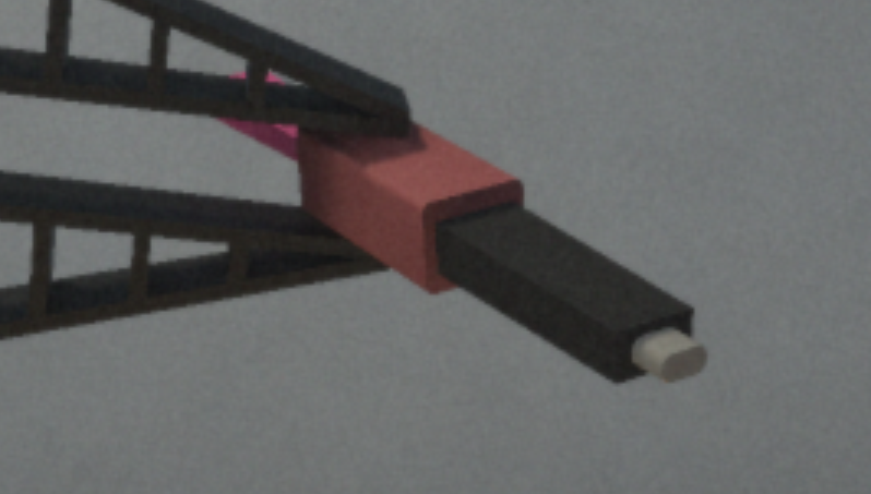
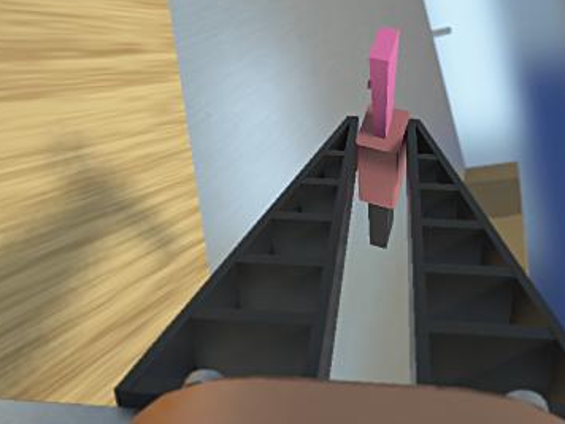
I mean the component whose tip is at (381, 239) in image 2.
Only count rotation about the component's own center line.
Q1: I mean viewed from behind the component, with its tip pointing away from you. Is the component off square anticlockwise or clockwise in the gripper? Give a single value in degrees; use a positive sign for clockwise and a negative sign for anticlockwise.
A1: 13
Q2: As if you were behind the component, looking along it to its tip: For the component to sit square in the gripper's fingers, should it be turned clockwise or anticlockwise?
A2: anticlockwise
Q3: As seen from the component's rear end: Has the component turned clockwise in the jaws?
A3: yes
